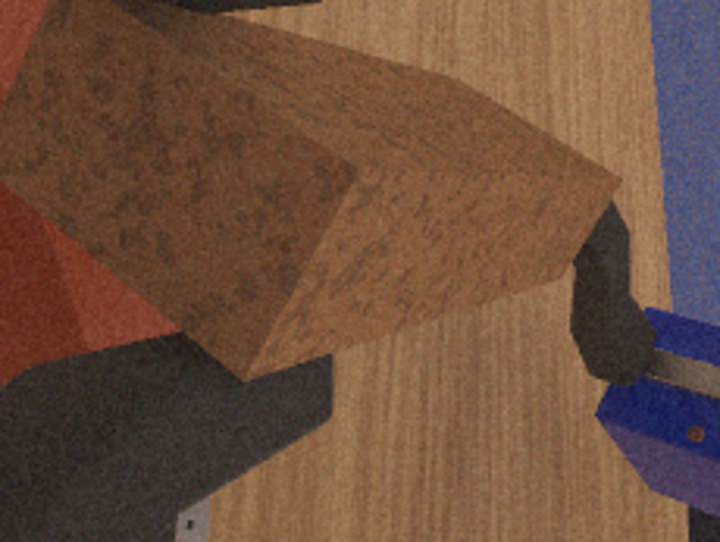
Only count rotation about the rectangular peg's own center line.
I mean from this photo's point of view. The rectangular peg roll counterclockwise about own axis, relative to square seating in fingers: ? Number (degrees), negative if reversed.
-32

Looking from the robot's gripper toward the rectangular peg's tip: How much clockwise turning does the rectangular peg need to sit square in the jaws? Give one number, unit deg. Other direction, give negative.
-32
